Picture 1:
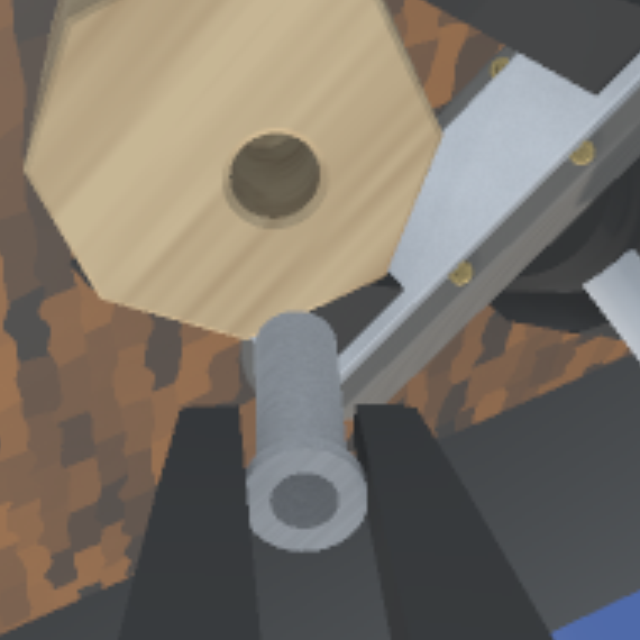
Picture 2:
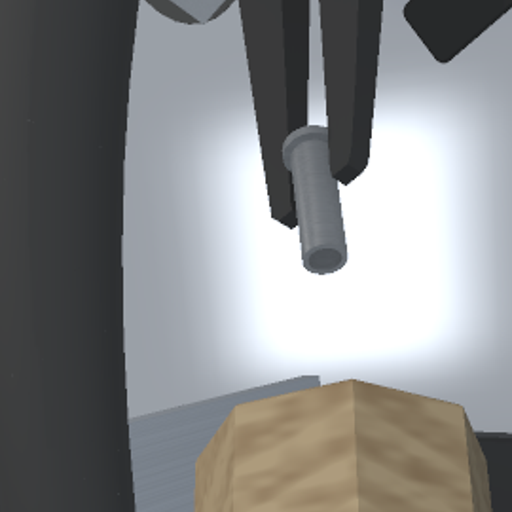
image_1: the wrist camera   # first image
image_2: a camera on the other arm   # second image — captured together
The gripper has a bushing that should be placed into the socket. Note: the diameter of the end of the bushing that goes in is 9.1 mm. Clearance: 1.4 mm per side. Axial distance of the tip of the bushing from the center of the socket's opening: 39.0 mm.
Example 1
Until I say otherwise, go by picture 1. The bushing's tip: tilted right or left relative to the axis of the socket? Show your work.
Tip at [295, 346]
20 mm back along its center line: [301, 447]
If it were straight, that would be at [309, 436]
The difference has a component of 10.0 px left
At about 9.96 px/mm, that's 10.0 / 9.96 = 1.0 mm
Its tail end leans asin(1.0 / 20) = 3° that way, so its tip points right
Answer: right
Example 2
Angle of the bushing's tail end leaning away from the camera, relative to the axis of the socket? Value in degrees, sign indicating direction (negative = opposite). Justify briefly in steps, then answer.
Tip at [295, 346]
20 mm back along its center line: [301, 447]
If it were straight, that would be at [309, 436]
The difference has a component of 10.0 px away from the camera
At about 8.56 px/mm, that's 10.0 / 8.56 = 1.2 mm
Its tail end leans asin(1.2 / 20) = 3° that way, so its tip points towards the camera
Answer: +3
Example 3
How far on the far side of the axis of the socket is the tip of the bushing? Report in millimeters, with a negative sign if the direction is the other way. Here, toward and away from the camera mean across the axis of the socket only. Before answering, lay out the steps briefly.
Picture 1: tip at [295, 346], socket at [275, 179]
Picture 2: tip at [325, 259], socket at [348, 440]
Let g be the gap along the axis, d the offset away from picture 1's camera, and s the offset to the right in picture 1
s ≈ -0.8 mm
In picture 1 it looks 18.5 mm out along the axis: 0.37 g + 0.93 d = 18.5
In picture 2 it looks 35.5 mm out along the axis: 0.87 g + 0.41 d + 0.28 s = 35.5
Solving: g = 39.0 mm, d = 4.4 mm
Answer: +4.4
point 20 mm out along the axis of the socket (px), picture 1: [285, 240]
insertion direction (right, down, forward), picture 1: [-0.02, -0.49, 0.87]
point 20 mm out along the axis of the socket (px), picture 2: [345, 348]
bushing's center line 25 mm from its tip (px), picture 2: [313, 163]
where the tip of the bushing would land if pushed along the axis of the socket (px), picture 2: [330, 431]
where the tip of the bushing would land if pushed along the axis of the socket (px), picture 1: [274, 211]
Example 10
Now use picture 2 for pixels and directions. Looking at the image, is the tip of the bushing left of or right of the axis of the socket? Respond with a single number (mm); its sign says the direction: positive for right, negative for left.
-3.2
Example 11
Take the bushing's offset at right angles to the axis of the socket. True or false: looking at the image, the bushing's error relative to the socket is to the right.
False
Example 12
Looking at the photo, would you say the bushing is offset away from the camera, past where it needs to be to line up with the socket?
No
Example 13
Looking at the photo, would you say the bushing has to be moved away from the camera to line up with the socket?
Yes
